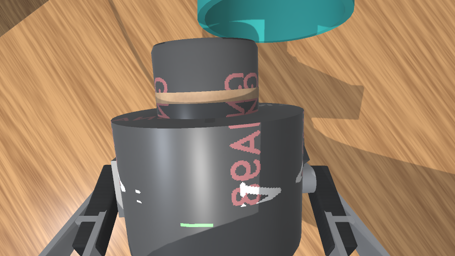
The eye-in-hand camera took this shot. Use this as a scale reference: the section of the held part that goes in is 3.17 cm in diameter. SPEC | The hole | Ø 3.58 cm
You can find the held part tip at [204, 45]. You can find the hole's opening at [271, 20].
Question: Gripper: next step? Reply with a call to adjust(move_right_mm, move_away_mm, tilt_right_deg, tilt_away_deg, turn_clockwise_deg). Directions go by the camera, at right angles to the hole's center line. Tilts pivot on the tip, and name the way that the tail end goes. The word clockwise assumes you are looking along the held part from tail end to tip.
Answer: adjust(18.9, -7.5, -3, -9, 0)
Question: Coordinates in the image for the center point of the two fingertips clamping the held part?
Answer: [216, 171]
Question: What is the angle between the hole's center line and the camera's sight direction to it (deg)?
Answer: 70°
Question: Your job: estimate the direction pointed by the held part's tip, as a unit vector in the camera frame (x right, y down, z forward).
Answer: [-0.05, -0.97, -0.23]
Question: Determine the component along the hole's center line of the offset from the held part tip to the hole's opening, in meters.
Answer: 0.0041 m
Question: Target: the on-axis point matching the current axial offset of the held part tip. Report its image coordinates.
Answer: [271, 36]
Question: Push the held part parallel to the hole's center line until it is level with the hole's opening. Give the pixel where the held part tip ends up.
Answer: [204, 31]
